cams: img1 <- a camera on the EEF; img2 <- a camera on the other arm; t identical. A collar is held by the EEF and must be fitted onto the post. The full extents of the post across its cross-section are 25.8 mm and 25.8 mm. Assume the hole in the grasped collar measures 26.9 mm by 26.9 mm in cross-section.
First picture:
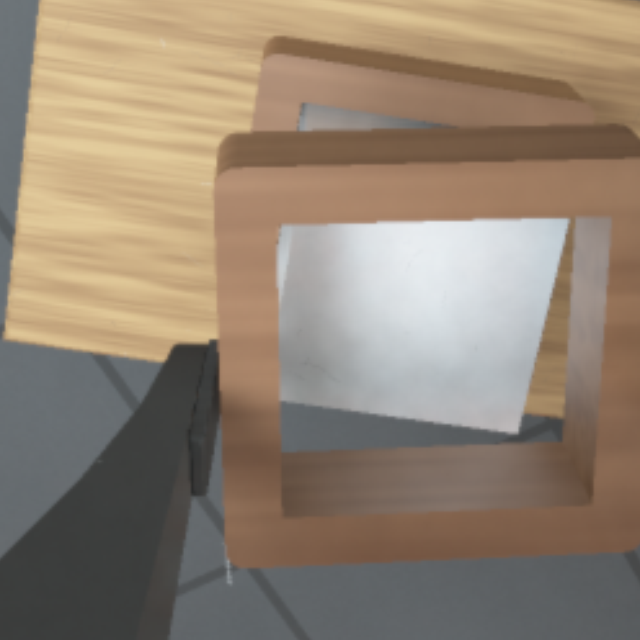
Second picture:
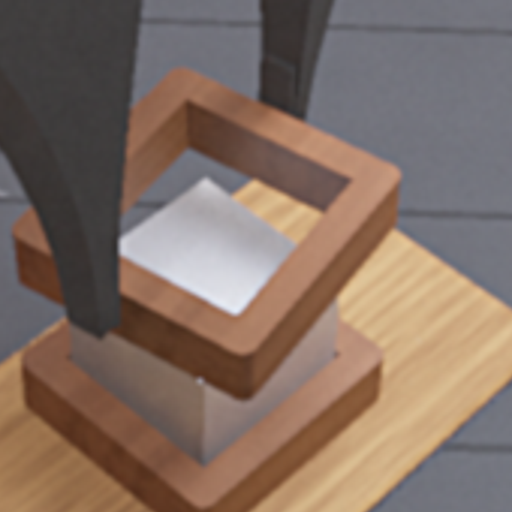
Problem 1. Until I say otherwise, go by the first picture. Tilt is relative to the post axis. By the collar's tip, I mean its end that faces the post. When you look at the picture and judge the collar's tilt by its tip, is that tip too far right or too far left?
The tip is too far left.
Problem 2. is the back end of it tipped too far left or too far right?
right
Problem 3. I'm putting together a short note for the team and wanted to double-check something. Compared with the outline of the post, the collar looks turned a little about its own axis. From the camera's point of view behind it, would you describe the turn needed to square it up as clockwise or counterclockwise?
Clockwise
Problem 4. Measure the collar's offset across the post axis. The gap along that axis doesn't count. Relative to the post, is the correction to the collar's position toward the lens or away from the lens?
Away from the lens
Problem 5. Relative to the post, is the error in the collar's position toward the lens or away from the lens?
Toward the lens
